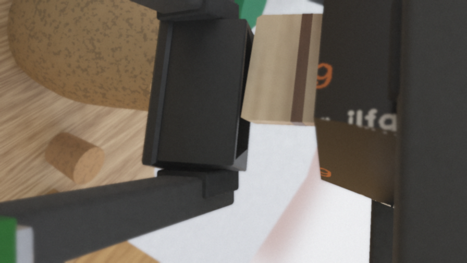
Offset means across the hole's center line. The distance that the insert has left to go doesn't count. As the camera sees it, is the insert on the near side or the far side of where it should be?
the far side

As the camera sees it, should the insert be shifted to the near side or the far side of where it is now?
the near side

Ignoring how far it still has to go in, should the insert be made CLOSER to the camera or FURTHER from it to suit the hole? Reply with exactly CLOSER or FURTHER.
CLOSER

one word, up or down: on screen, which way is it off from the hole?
up

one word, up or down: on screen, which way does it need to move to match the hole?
down

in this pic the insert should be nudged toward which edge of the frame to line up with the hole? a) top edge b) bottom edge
b
